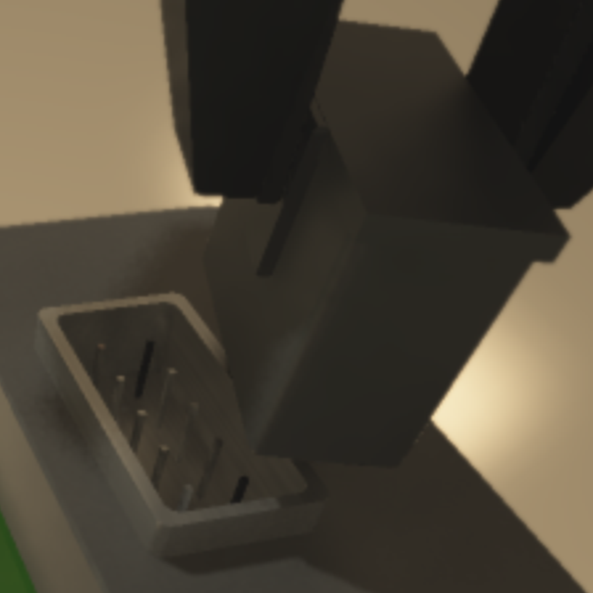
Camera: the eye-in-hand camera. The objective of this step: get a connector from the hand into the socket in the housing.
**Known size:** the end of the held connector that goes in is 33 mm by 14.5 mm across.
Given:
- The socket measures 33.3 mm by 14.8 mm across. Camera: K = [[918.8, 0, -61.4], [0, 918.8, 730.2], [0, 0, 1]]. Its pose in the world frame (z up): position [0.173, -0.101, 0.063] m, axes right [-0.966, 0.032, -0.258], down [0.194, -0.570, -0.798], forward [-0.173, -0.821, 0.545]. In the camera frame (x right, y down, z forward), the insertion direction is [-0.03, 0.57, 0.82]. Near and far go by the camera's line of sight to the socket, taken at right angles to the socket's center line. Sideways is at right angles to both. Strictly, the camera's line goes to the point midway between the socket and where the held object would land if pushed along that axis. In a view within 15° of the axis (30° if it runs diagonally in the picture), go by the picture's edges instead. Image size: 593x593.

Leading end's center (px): [292, 353]
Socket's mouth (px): [172, 395]
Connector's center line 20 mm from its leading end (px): [393, 136]
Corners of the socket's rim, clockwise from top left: [52, 315], [174, 300], [312, 490], [169, 514]
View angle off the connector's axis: 60 deg
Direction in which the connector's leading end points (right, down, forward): [-0.10, 0.54, 0.83]
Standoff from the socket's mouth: 4.7 mm
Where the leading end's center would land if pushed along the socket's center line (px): [276, 393]

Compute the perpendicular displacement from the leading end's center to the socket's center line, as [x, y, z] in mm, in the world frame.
[11.0, 0.0, 2.0]

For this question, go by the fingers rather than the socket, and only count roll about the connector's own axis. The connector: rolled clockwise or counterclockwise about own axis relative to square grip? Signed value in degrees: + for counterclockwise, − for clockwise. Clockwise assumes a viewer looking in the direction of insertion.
0

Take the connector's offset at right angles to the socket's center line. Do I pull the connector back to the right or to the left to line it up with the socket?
left

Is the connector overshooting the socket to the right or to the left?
right

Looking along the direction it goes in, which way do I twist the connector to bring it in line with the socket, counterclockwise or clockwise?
Twist it 16° counterclockwise.

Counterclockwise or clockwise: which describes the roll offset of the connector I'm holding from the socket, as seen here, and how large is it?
Clockwise, 16°.

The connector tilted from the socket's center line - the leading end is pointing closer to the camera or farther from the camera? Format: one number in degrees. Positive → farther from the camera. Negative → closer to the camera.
0

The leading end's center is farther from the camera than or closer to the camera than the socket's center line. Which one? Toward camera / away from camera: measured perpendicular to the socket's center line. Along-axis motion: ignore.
Farther

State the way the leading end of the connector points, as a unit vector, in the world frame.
[0.05, -1.00, 0.04]

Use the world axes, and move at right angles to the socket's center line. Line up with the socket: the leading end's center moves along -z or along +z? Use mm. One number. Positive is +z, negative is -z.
2.0
